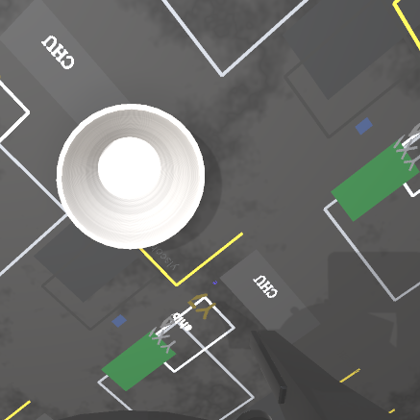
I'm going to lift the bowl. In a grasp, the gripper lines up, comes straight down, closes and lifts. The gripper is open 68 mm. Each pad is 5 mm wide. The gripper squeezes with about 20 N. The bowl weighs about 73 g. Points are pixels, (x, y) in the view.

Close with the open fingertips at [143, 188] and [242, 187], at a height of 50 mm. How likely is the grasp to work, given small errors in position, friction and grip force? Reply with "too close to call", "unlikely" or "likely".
unlikely
